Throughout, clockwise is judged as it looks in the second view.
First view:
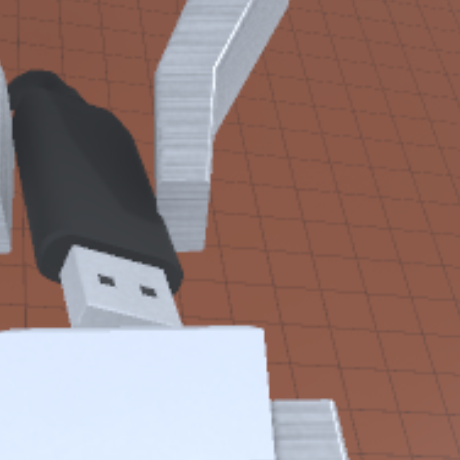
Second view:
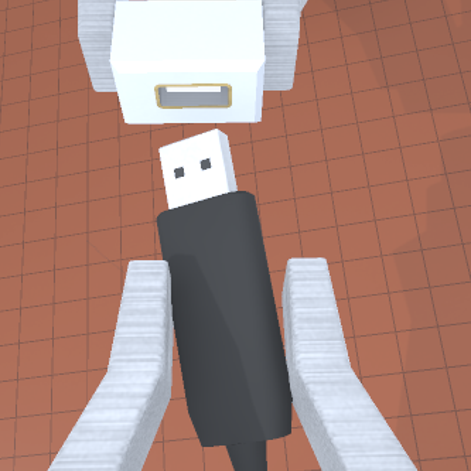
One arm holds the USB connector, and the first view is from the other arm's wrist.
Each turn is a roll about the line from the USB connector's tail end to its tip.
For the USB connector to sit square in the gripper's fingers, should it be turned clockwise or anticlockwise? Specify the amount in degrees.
24 deg clockwise
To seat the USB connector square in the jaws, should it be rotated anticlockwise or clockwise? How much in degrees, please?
24 deg clockwise
